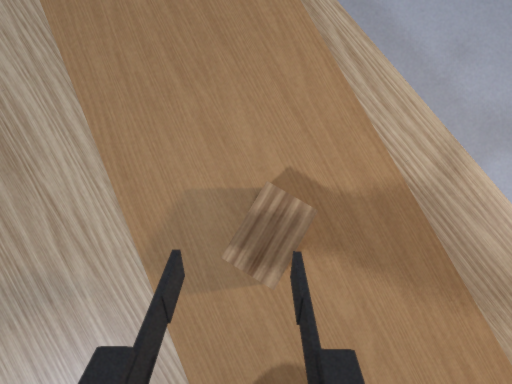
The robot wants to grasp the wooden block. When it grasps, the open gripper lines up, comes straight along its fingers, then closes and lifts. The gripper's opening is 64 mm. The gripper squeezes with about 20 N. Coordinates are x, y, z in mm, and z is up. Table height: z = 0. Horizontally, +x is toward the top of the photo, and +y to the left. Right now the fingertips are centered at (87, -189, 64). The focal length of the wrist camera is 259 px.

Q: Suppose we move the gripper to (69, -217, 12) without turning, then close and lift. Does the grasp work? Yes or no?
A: No
